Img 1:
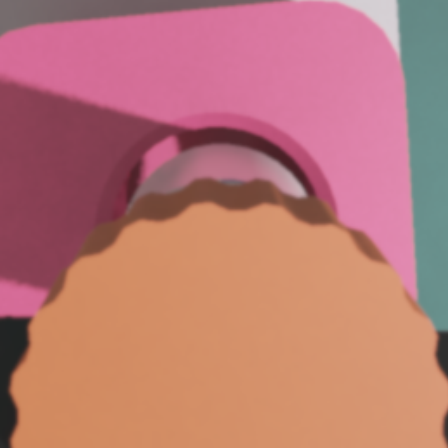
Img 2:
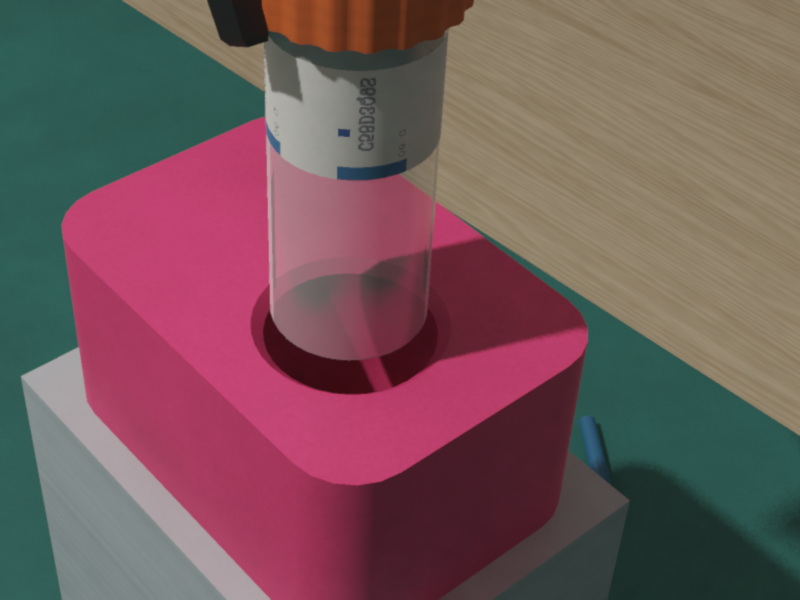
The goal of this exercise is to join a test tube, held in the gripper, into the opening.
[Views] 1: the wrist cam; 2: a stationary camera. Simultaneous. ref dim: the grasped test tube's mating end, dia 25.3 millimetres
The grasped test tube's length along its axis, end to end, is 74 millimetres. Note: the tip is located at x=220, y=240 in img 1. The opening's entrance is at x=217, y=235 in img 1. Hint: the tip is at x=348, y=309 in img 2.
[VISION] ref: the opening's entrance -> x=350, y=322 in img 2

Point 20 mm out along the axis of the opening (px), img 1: x=218, y=265
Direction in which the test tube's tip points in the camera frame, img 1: [-0.01, -0.22, 0.98]
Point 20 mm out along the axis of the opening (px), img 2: x=353, y=228
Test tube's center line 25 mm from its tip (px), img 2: x=352, y=187
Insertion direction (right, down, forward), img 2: [-0.04, 0.74, 0.68]
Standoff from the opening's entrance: 3.1 mm
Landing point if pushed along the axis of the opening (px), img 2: x=348, y=323
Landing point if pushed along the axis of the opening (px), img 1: x=220, y=236
